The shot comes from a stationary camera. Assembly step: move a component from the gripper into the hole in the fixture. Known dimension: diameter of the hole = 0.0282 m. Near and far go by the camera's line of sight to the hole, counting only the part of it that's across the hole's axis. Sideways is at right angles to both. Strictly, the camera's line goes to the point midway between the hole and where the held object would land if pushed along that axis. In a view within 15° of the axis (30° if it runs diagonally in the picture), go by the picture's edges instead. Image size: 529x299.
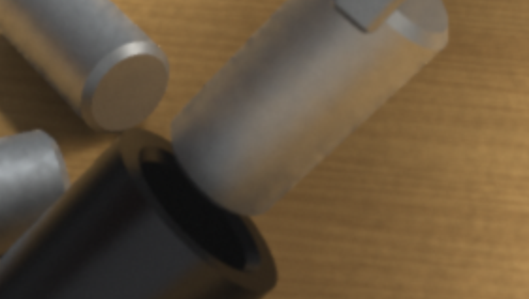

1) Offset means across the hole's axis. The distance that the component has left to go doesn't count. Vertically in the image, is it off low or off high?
High

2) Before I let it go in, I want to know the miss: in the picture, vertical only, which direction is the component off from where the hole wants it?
Up

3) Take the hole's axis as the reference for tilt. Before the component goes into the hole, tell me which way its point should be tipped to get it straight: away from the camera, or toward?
Toward

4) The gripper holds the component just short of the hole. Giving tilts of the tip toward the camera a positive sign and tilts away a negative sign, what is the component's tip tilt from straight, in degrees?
-12.6°

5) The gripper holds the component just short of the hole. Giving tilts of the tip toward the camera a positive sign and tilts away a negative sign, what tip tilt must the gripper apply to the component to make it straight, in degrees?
+12.6°

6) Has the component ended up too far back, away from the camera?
Yes

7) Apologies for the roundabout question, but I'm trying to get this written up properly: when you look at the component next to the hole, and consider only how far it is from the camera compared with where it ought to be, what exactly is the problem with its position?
It's too far from the camera
